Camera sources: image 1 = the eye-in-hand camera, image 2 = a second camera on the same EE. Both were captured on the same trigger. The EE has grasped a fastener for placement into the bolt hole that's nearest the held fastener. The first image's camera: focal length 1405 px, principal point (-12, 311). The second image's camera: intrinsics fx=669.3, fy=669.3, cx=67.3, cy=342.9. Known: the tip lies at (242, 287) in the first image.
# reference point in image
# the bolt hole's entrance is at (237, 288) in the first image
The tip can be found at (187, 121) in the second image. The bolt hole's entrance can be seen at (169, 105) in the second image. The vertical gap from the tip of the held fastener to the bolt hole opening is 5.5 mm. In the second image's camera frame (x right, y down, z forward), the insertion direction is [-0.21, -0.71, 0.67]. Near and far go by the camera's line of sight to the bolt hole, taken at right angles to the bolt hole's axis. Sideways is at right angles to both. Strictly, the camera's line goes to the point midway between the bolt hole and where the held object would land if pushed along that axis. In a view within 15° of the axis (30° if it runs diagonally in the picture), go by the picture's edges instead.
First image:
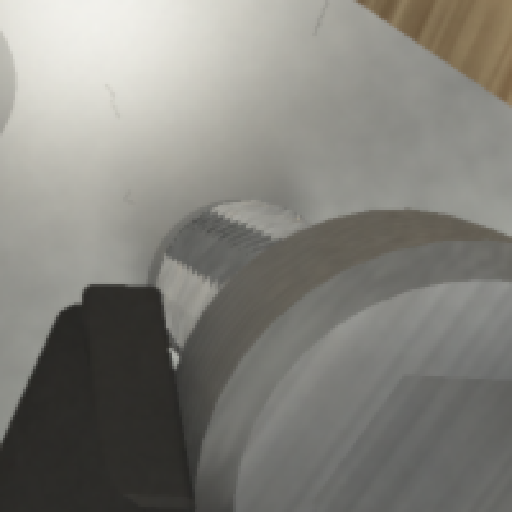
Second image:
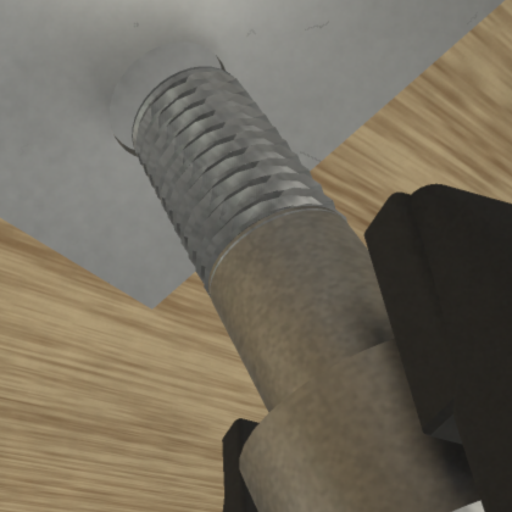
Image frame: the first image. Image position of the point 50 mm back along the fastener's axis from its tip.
(352, 396)

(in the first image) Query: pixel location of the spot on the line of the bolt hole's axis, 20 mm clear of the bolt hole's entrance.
(257, 327)

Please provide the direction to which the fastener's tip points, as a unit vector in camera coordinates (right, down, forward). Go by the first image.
[0.01, -0.18, 0.98]

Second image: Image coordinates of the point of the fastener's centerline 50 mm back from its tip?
(334, 354)

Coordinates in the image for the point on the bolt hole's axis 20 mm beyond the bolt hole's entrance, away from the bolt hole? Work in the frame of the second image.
(212, 168)

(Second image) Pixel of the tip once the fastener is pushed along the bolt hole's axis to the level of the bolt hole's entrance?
(176, 105)

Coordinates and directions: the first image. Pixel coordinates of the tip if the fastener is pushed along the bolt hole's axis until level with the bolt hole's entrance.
(237, 277)

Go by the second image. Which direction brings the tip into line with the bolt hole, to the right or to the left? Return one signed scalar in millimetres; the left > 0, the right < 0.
0.9

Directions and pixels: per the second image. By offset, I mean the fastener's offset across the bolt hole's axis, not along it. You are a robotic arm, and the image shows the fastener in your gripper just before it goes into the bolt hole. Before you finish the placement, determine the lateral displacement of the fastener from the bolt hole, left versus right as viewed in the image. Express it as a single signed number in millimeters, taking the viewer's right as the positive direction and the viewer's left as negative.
+0.9 mm

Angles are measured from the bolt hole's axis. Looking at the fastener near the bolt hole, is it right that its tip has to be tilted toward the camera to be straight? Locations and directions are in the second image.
No

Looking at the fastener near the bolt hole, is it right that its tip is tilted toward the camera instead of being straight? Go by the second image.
Yes

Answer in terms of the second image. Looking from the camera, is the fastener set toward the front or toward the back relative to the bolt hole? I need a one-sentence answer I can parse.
It is set toward the back.

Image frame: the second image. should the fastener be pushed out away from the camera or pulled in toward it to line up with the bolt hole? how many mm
pulled in toward the camera, 0.9 mm

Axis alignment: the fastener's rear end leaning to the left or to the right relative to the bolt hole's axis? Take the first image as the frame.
Right

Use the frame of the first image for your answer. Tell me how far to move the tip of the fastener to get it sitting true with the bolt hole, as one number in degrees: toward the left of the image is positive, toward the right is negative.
-3.6°

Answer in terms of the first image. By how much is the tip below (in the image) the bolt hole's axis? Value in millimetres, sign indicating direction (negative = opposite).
-1.3

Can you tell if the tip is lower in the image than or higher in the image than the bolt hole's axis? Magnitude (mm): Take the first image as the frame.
Higher, 1.3 mm
